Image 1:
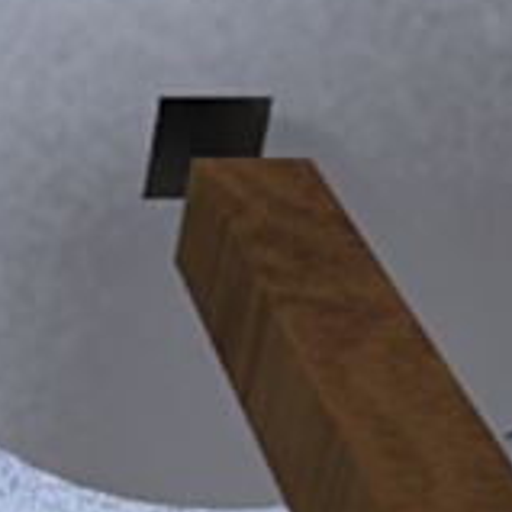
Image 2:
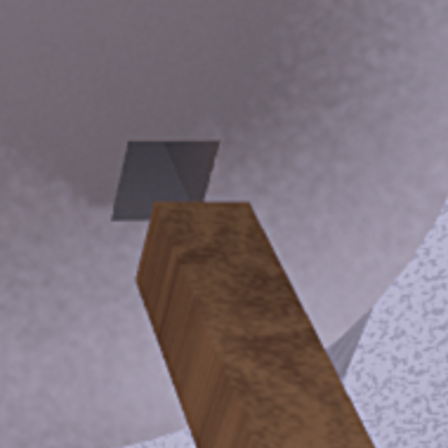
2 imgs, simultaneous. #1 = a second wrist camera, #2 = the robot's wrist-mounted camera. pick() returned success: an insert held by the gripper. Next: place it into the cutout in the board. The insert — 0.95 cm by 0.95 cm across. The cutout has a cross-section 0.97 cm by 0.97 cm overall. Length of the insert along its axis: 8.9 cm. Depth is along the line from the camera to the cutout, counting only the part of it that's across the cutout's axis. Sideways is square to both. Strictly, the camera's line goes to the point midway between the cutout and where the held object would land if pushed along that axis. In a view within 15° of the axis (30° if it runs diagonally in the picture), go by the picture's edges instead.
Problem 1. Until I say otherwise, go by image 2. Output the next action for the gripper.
It's lined up and straight, so push it straight in.
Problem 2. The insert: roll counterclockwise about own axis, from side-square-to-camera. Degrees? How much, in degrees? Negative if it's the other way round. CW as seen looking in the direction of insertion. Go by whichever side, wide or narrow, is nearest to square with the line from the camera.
-31
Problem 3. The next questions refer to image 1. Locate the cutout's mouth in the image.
(206, 149)
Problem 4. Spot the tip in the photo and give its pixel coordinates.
(240, 210)
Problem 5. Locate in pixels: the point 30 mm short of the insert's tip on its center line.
(356, 420)
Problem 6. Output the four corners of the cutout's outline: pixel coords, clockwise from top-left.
(160, 97), (273, 97), (252, 198), (143, 198)
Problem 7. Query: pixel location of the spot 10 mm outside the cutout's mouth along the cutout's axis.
(236, 202)
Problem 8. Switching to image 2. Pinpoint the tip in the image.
(190, 241)
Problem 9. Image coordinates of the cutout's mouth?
(164, 182)
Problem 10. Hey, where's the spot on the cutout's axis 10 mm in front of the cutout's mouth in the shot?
(186, 233)
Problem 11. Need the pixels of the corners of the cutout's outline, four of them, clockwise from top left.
(129, 141), (220, 141), (198, 221), (111, 221)
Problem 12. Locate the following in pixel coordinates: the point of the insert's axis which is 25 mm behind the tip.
(258, 399)
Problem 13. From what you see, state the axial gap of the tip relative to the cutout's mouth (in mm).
11.5 mm
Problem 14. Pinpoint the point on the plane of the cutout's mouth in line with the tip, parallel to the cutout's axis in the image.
(165, 182)
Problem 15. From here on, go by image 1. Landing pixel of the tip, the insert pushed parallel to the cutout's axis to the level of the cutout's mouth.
(206, 148)
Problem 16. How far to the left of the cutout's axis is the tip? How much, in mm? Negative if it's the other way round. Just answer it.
0.0
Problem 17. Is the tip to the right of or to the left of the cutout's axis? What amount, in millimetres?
0.0 mm
